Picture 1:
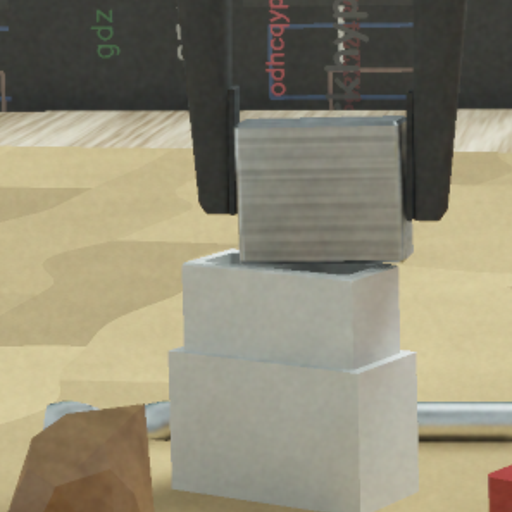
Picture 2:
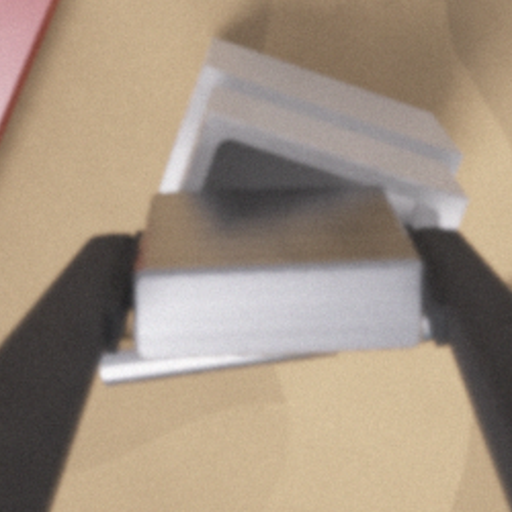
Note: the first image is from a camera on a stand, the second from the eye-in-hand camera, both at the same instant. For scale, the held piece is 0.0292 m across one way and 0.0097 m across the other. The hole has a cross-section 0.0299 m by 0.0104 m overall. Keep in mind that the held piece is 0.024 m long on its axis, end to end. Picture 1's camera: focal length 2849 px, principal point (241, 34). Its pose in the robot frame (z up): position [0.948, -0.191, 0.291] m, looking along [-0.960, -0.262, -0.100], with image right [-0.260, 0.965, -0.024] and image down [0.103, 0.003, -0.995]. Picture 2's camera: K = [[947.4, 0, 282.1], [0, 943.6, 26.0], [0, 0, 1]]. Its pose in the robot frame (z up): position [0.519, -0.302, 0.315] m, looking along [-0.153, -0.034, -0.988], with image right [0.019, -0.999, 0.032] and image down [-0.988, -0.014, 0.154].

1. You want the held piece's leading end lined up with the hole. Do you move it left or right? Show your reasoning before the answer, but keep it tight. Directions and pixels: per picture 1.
Leading end at (326, 259), hole at (289, 263)
Gap along the axis ≈ 0.6 mm
Pushed straight in, it lands at (326, 262)
Its miss has a component of 37.5 px right
Scale that way ≈ 5.8 px/mm
Offset = 37.5 / 5.8 = 6.5 mm
Final answer: left
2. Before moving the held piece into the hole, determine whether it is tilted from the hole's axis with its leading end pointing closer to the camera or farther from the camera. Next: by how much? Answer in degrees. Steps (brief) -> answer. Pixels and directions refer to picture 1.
If it were straight, the held piece would be seen about 80° from end-on
It's seen about 81° from end-on
Its rear end leans 81 - 80 = 1° farther from the camera, so its leading end points closer to the camera
Final answer: 1 degree closer
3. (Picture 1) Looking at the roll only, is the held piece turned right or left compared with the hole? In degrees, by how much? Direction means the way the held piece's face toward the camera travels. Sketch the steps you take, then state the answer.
Across its leading end, its midline runs from (247, 260) to (406, 258)
Matched to the hole, that would run from (259, 255) to (396, 263)
So it's rolled about 21° right
Final answer: 21 degrees right
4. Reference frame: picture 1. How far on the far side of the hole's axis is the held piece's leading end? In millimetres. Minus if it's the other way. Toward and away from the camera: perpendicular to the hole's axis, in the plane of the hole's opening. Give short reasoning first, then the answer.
Picture 1: leading end at (326, 259), hole at (289, 263)
Picture 2: leading end at (269, 223), hole at (319, 211)
Let g be the gap along the axis, d the offset away from picture 1's camera, and s the offset to the right in picture 1
s ≈ 6.5 mm
In picture 1 it looks 0.5 mm out along the axis: 0.98 g + 0.18 d = 0.5
In picture 2 it looks 0.2 mm out along the axis: 0.35 g + 0.94 d + 0.03 s = 0.2
Solving: g = 0.5 mm, d = -0.2 mm
Final answer: -0.2
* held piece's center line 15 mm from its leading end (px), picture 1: (322, 173)
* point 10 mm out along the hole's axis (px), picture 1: (288, 206)
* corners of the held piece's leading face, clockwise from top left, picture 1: (242, 264), (253, 256), (411, 254), (402, 263)
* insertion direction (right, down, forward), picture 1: [0.02, 0.99, 0.10]
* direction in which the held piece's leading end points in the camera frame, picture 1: [0.05, 1.00, 0.08]
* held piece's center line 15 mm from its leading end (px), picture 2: (275, 274)
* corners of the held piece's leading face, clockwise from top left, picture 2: (155, 194), (380, 187), (380, 251), (157, 259)
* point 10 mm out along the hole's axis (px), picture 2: (325, 241)
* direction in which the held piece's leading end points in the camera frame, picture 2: [-0.06, -0.16, 0.98]
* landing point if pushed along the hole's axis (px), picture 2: (269, 221)
